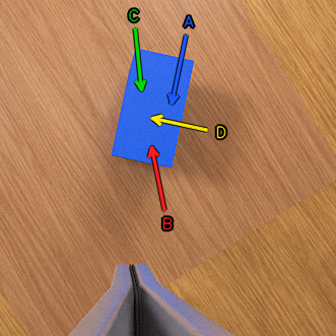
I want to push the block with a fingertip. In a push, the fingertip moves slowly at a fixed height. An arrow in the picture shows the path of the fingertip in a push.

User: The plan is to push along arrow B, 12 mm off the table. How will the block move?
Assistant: It slides along with almost no turn.
